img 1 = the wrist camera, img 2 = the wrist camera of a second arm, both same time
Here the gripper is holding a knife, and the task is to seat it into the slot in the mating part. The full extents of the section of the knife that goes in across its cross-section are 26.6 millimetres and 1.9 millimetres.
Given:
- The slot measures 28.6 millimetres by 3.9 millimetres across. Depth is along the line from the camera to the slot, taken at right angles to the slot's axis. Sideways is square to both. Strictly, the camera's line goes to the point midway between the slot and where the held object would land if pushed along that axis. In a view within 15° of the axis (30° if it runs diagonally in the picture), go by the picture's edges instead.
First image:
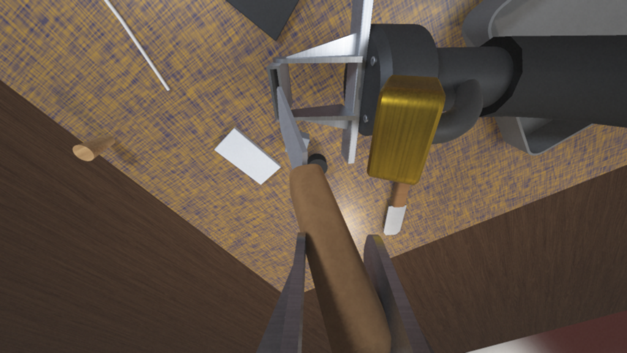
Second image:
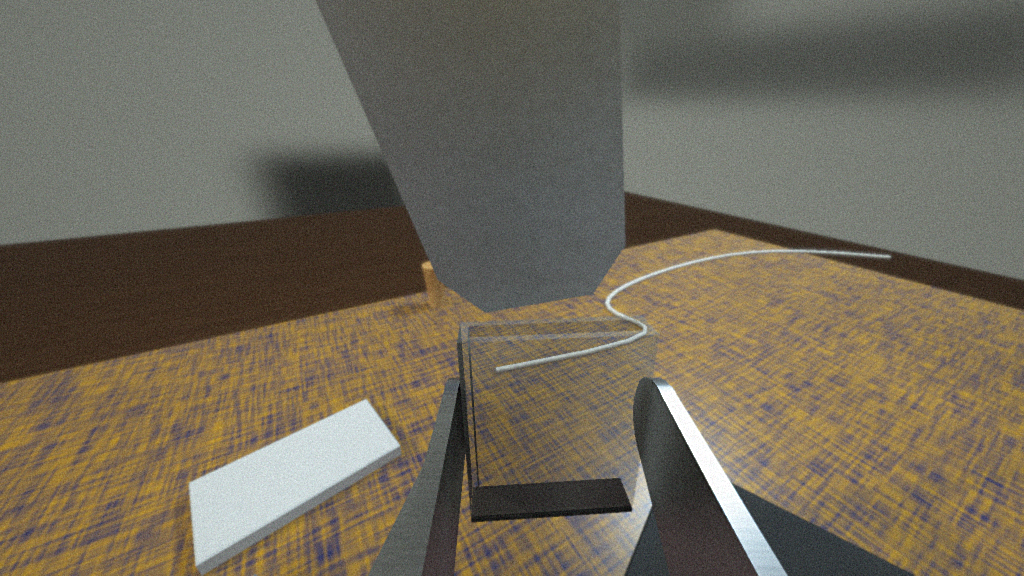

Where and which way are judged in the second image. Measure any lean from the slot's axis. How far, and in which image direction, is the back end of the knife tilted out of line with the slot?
9.9° to the left
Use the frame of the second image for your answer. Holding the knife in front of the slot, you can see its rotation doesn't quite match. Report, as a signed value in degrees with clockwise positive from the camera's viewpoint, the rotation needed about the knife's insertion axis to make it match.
-4.9 degrees
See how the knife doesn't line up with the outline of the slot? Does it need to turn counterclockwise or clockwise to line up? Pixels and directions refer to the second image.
counterclockwise
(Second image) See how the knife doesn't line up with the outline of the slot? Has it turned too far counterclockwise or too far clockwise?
clockwise
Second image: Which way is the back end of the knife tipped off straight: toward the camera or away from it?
The back end is tipped toward the camera.
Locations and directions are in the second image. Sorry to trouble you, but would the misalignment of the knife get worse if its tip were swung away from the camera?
Yes
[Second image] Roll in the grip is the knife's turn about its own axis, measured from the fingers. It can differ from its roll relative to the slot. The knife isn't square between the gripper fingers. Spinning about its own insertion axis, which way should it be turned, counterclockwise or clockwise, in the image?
counterclockwise
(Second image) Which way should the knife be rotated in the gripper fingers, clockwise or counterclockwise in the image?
Counterclockwise
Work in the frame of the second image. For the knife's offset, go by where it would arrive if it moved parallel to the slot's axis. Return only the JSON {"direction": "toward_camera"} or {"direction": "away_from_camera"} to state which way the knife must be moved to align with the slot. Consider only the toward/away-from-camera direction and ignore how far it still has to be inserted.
{"direction": "away_from_camera"}
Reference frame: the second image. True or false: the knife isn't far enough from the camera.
True
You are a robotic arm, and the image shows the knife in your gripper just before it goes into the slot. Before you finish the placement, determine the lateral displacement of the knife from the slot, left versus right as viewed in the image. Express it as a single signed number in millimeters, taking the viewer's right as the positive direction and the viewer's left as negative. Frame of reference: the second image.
-2.9 mm
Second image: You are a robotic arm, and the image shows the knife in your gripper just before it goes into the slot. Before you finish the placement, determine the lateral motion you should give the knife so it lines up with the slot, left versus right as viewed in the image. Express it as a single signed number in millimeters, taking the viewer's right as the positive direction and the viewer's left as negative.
+2.9 mm
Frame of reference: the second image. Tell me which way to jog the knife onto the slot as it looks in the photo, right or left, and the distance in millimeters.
Right, 2.9 millimeters
